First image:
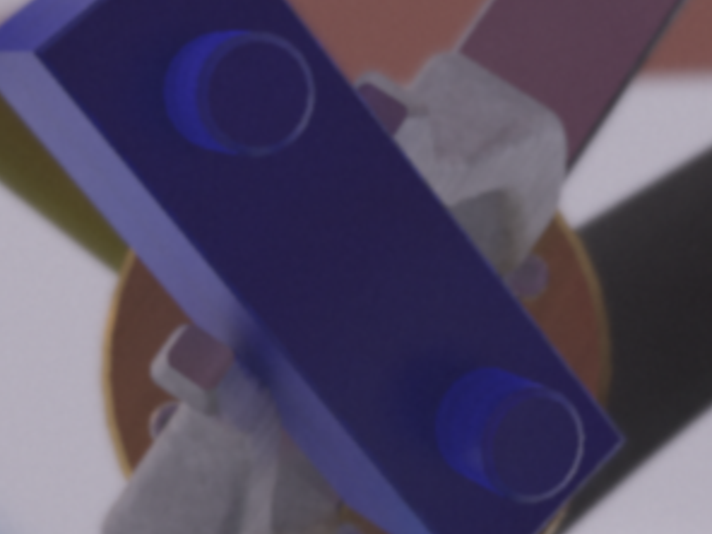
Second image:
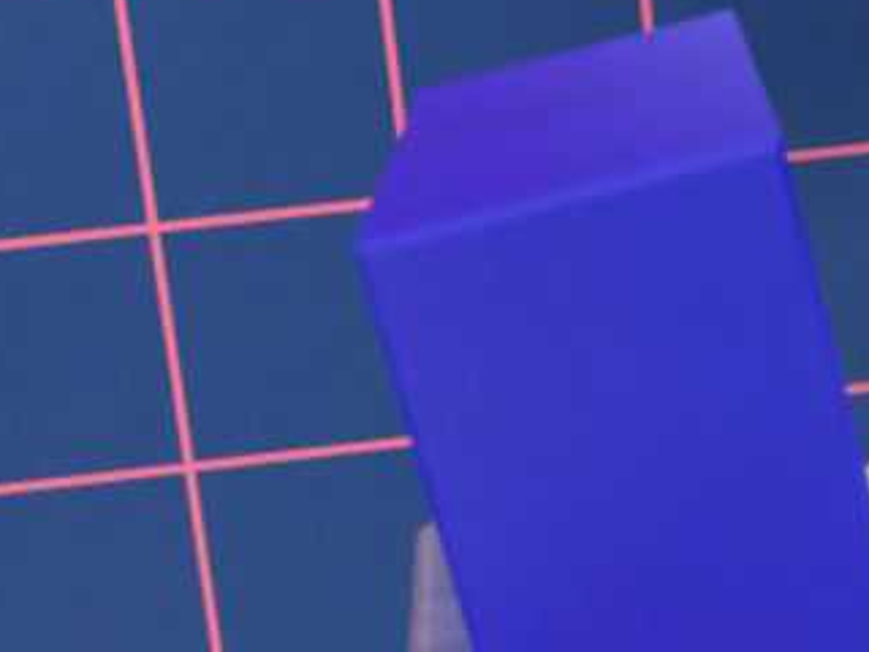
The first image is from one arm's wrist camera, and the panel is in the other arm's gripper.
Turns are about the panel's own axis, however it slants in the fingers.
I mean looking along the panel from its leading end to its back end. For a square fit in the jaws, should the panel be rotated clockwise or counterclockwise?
counterclockwise
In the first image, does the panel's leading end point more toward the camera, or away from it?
toward
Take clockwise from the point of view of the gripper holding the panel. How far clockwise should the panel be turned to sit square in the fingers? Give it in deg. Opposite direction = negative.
13
